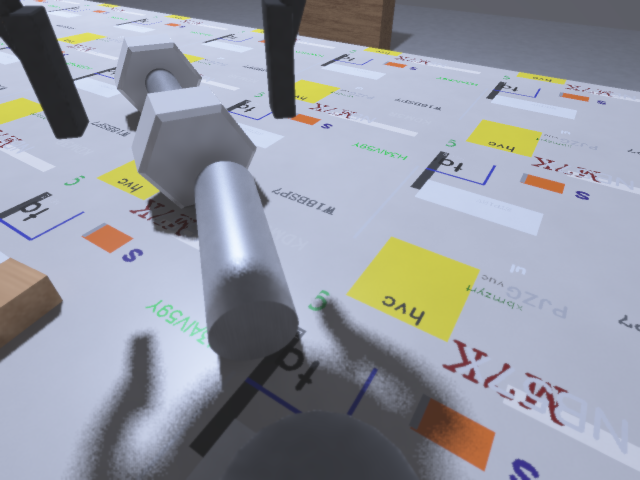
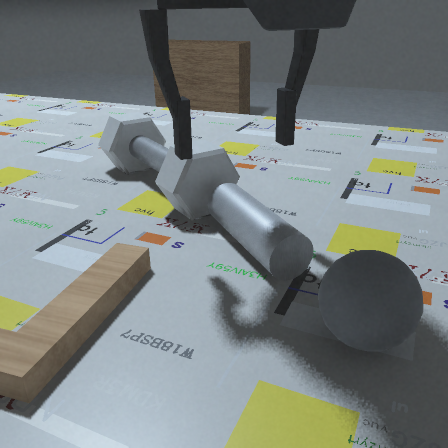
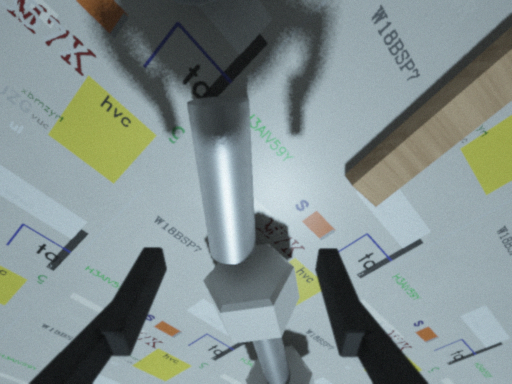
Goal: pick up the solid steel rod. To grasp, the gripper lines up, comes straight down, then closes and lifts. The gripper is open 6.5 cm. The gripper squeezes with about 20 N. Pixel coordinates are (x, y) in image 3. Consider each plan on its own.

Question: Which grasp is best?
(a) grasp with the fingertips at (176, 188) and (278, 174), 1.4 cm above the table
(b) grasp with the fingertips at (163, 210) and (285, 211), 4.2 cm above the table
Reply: (a)

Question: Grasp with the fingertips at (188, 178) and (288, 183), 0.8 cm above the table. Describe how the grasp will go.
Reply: It's held firmly, and lifts cleanly.

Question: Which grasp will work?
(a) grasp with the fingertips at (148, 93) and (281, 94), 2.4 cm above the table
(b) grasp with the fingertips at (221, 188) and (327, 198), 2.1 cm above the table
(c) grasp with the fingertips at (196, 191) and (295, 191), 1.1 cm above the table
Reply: (c)

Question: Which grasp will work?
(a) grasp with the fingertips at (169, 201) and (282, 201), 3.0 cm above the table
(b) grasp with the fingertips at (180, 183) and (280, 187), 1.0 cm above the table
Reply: (b)

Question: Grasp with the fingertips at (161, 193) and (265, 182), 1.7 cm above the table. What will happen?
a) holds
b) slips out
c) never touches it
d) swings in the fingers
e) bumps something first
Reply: a
